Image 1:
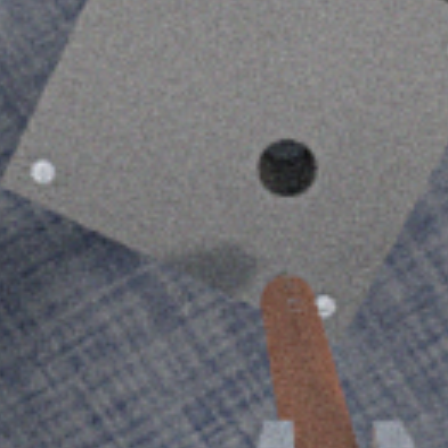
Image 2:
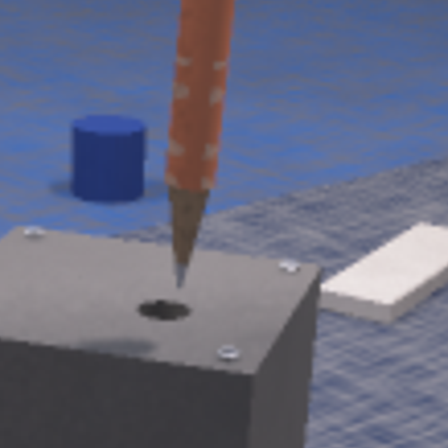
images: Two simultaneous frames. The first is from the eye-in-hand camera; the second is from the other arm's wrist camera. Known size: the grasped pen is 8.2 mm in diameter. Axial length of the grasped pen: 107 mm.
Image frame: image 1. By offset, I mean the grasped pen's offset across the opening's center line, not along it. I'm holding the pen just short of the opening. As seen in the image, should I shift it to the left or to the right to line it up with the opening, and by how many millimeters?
To the right, 1.2 mm
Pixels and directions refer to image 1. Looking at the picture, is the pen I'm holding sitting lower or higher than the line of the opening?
lower
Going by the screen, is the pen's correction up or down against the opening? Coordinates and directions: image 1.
The correction is up on the screen.
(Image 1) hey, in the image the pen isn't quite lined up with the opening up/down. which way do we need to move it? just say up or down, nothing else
up
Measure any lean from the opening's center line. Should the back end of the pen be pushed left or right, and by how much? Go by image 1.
Left, 3°
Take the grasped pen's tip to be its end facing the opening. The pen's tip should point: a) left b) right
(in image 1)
b
